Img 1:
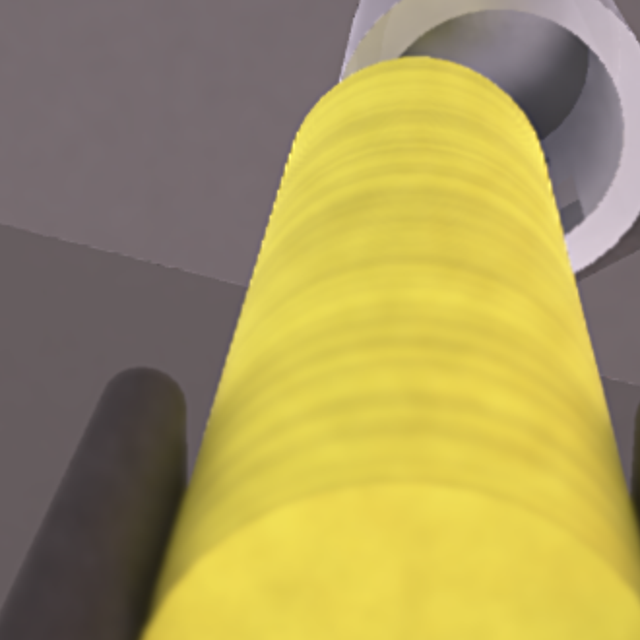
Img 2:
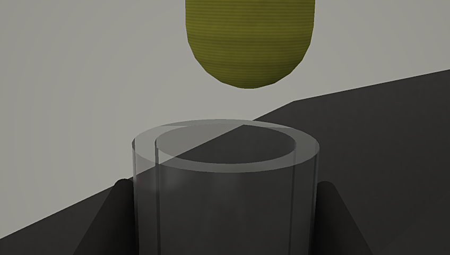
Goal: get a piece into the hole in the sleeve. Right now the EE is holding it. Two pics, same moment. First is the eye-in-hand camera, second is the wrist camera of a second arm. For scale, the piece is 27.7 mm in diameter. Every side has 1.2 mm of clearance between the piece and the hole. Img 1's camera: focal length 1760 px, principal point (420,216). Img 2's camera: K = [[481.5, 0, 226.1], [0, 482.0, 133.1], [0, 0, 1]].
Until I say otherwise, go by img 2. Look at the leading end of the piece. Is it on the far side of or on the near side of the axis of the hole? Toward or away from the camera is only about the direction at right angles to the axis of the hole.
far side

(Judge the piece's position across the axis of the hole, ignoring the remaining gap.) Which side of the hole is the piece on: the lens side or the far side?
the far side

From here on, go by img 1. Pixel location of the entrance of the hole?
(497,134)

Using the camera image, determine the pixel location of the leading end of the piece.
(417,155)

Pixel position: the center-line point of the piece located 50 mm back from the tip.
(413,300)

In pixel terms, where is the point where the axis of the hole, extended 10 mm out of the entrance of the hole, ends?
(501,155)

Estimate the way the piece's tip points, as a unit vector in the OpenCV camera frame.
[0.00, -0.28, 0.96]

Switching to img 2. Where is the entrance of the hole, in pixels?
(225,140)

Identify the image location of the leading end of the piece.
(247,86)

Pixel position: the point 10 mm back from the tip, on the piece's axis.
(248,41)

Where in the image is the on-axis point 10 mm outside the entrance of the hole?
(226,94)

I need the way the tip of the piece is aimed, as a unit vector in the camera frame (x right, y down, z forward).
[-0.02, 0.96, 0.27]

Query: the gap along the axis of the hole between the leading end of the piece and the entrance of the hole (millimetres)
10.4 mm

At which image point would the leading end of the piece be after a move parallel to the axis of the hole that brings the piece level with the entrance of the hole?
(246,131)

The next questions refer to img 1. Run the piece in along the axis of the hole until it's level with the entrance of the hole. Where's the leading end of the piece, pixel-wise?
(417,133)
